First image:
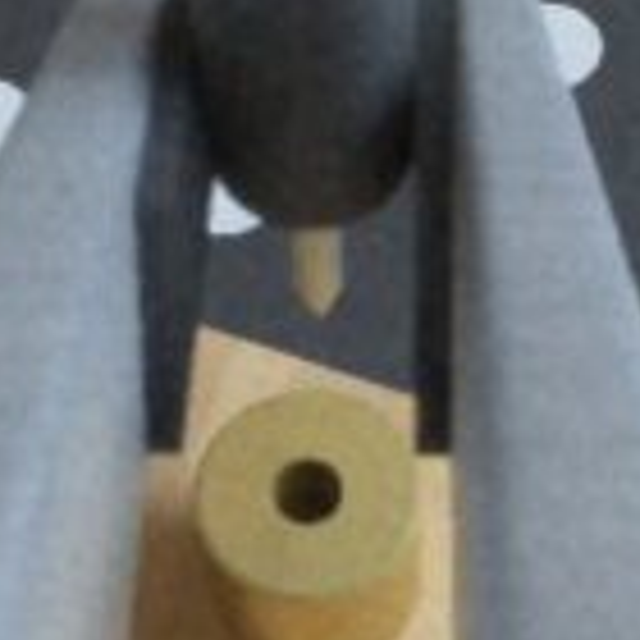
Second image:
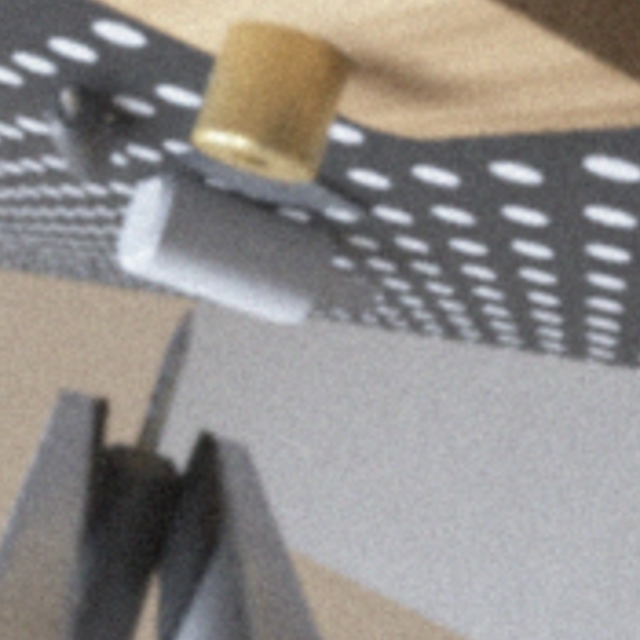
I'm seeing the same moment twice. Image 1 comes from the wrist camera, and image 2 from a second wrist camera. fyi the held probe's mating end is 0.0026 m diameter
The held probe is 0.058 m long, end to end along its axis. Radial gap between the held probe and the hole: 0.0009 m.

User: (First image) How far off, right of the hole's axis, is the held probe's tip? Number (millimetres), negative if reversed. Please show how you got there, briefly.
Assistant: Tip at [320, 314], hole at [307, 491]
Gap along the axis ≈ 16.6 mm
Pushed straight in, it lands at [326, 442]
Its miss has a component of 21.8 px right
Scale that way ≈ 16.49 px/mm
Offset = 21.8 / 16.49 = 1.3 mm
Final answer: 1.3
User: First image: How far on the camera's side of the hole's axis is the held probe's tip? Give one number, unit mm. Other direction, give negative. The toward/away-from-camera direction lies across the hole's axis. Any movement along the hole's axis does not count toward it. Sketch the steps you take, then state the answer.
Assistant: The first image: tip at [320, 314], hole at [307, 491]
The second image: tip at [191, 306], hole at [253, 160]
Let g be the gap along the axis, d the offset away from the first image's camera, and s the offset to the right in the first image
s ≈ 1.3 mm
In the first image it looks 9.7 mm out along the axis: 0.41 g + 0.91 d - 0.01 s = 9.7
In the second image it looks 16.9 mm out along the axis: 0.98 g + 0.19 d - 0.01 s = 16.9
Solving: g = 16.6 mm, d = 3.2 mm
Final answer: -3.2
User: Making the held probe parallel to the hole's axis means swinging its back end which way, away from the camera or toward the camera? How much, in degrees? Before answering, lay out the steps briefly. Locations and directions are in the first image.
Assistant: If it were straight, the held probe would be seen about 28° from end-on
It's seen about 28° from end-on
Its back end leans 28 - 28 = 0°
Final answer: 0°
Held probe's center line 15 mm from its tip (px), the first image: [312, 176]
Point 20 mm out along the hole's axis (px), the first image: [297, 337]
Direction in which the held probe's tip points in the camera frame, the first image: [0.02, 0.58, 0.81]
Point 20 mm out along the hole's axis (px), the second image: [195, 339]
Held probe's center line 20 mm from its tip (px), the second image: [135, 480]
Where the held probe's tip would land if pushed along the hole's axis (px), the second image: [237, 161]
